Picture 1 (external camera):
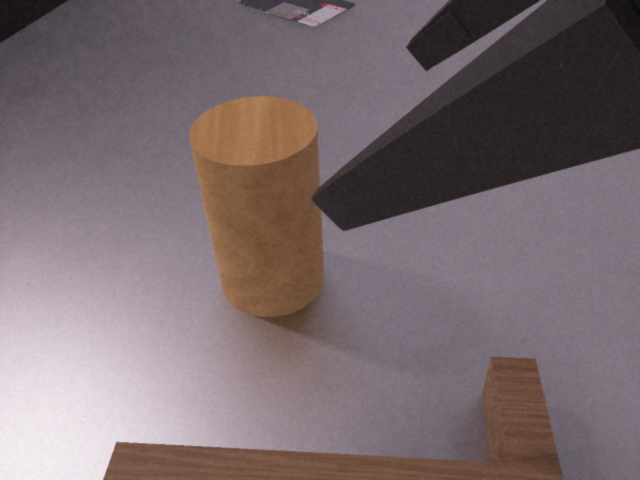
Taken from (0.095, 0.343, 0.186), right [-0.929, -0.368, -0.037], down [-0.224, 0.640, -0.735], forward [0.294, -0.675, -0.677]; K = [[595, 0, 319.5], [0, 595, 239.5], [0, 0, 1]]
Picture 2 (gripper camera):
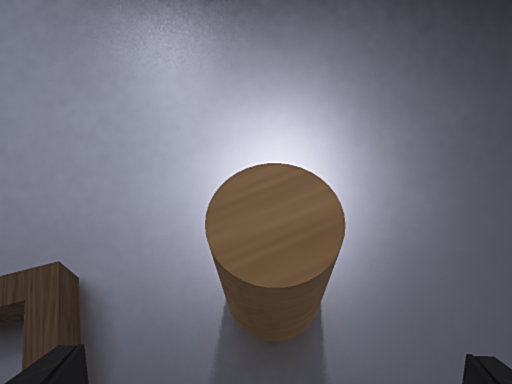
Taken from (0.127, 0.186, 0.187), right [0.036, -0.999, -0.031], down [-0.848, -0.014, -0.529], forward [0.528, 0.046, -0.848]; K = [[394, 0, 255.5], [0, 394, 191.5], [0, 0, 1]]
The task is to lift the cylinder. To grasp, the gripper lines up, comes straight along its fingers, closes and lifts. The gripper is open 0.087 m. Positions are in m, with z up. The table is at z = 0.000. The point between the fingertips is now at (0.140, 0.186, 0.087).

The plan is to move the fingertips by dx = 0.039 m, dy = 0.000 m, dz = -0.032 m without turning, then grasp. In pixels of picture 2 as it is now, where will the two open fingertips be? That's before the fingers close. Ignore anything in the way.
(150, 262) and (396, 266)

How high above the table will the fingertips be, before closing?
0.055 m

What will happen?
It's held firmly, and lifts cleanly.

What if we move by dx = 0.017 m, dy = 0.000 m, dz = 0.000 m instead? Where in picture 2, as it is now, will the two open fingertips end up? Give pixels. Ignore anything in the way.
(104, 295) and (446, 302)

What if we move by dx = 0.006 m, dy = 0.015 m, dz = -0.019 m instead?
(66, 352) and (372, 361)

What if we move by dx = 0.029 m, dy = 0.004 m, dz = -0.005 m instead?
(109, 258) and (416, 263)

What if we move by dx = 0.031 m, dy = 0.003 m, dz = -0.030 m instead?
(136, 281) and (393, 285)
